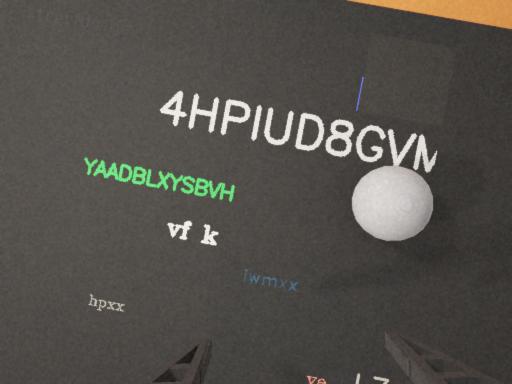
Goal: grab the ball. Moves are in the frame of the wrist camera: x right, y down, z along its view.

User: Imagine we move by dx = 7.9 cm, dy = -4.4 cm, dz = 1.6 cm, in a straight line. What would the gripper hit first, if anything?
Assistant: The ball
